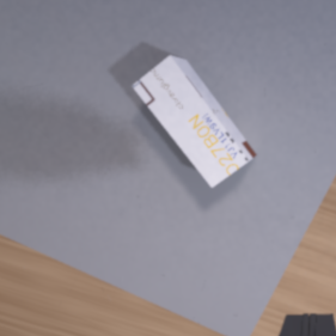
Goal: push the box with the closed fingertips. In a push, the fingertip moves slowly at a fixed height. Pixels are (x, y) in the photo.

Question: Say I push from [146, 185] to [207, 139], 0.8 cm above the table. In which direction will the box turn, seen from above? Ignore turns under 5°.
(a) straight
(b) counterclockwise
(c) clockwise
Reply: b
